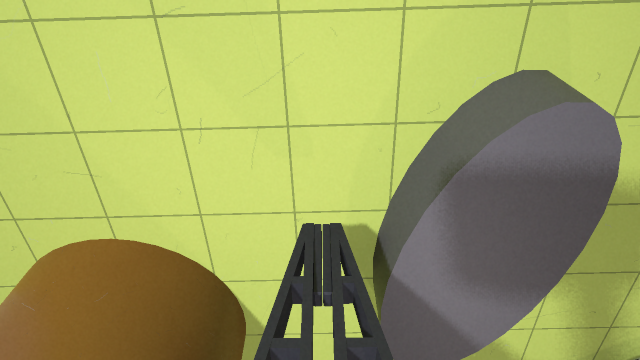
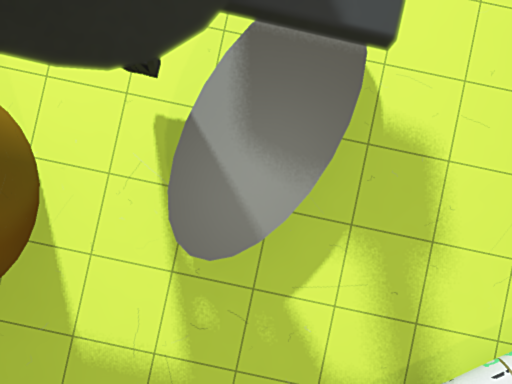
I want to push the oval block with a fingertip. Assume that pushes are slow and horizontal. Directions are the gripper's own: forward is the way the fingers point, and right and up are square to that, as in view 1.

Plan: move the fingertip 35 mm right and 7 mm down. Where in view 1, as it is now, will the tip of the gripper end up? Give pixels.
(440, 246)

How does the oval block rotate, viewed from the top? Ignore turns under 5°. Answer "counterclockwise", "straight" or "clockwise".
straight

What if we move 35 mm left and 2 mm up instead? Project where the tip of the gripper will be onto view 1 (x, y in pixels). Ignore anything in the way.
(196, 224)
